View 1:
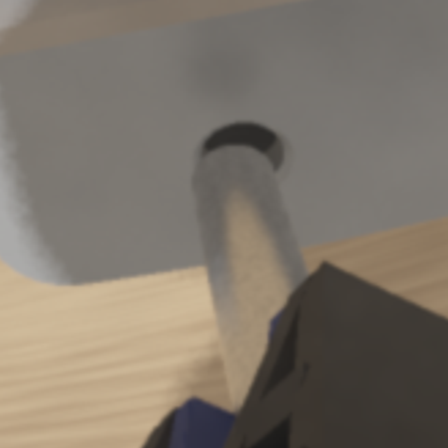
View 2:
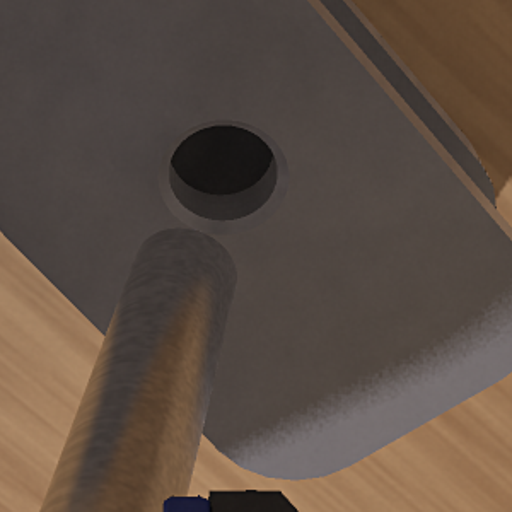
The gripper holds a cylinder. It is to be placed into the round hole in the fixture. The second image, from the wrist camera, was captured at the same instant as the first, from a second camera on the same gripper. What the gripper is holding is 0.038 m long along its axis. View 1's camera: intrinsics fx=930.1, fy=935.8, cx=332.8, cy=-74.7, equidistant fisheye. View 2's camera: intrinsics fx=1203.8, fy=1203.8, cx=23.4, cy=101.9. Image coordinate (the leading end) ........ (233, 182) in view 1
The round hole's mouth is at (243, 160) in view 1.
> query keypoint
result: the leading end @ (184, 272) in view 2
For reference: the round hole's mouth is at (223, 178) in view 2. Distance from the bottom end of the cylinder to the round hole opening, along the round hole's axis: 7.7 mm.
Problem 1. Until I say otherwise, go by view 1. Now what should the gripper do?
Swing the cylinder's back end 4° to the left and 9° away from the viewer, pivoting on its leading end. Shift the cylinder 0.001 m to the right and 0.004 m away from the viewer. Then slide it straight in.
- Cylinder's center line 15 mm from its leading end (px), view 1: (261, 289)
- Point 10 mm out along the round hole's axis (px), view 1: (253, 234)
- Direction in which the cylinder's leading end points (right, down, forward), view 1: [-0.22, -0.27, 0.94]
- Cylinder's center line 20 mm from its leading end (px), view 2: (124, 473)
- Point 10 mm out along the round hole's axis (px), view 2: (228, 249)
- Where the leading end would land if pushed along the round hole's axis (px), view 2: (184, 217)
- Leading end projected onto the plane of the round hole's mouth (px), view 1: (226, 127)

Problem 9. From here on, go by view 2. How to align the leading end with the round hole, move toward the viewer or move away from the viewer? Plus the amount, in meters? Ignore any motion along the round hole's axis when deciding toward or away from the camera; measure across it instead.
Toward, 0.003 m

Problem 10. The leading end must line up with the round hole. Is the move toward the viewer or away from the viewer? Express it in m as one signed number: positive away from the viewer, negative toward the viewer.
-0.003
